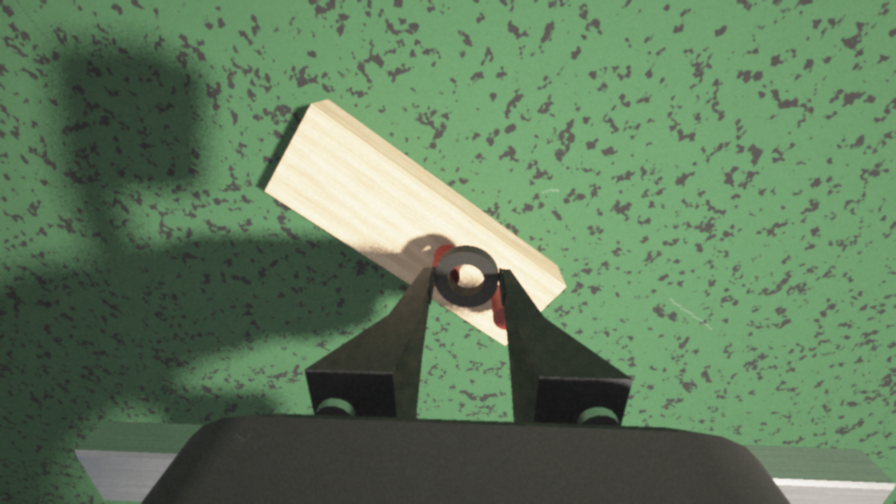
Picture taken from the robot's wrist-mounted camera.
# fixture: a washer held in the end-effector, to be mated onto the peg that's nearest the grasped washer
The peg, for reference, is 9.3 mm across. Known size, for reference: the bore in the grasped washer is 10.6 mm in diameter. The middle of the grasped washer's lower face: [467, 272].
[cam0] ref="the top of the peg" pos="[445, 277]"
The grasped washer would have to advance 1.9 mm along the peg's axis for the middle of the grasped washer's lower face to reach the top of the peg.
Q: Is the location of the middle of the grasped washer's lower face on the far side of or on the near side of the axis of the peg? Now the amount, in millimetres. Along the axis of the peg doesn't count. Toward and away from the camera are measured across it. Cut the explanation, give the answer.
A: Near side, 3.3 mm
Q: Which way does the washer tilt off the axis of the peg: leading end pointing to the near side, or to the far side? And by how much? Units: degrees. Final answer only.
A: 0°
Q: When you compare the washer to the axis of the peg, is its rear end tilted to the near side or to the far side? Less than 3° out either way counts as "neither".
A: neither
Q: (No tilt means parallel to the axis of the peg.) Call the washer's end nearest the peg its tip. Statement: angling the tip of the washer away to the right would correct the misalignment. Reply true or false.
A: false
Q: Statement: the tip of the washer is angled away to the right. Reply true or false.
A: true
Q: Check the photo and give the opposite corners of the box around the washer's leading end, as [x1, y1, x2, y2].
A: [437, 244, 498, 298]
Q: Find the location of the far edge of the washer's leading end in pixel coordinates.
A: [465, 298]
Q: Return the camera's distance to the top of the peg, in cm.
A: 12.2 cm
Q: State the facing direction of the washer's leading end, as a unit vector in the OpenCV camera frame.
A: [0.15, -0.43, 0.89]
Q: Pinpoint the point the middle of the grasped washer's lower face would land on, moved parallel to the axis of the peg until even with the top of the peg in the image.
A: [467, 269]
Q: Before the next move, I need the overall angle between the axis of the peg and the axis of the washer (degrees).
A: 6°
